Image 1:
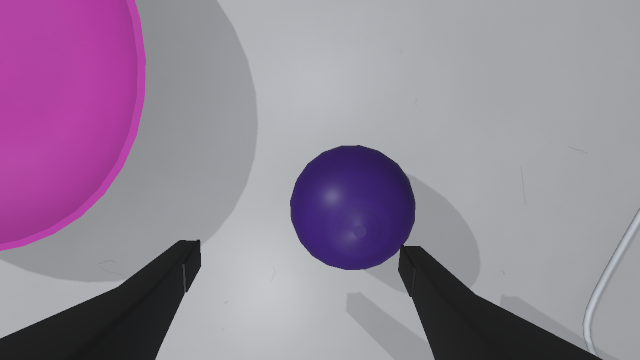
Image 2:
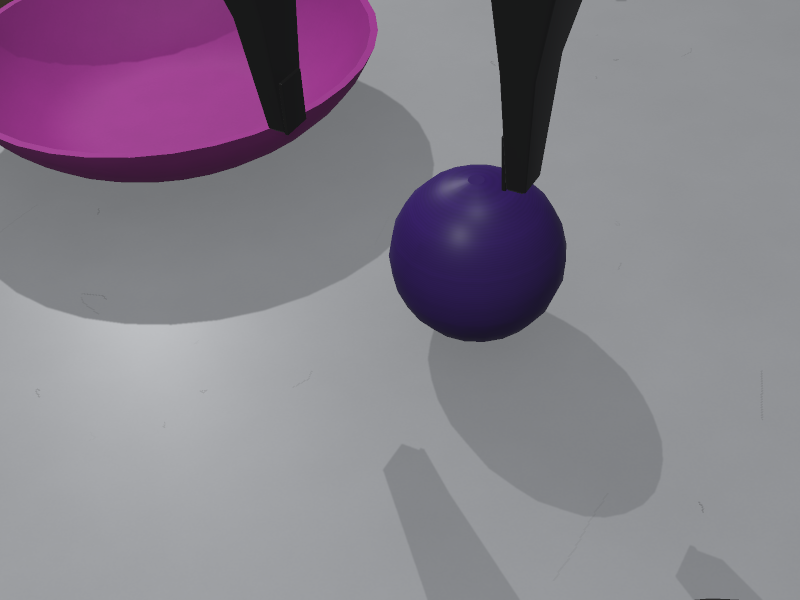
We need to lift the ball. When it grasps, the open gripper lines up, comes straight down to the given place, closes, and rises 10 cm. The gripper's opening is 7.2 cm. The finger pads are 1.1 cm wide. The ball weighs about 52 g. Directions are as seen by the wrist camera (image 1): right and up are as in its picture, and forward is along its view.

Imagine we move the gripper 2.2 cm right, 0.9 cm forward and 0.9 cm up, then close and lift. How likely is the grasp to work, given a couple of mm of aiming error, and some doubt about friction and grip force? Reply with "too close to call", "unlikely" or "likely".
unlikely

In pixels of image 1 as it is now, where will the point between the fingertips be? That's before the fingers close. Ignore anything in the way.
[359, 226]

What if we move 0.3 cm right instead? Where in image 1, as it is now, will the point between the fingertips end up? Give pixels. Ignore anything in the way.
[310, 255]

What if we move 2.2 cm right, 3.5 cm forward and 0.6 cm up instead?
[353, 227]

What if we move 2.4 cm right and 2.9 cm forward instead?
[358, 242]
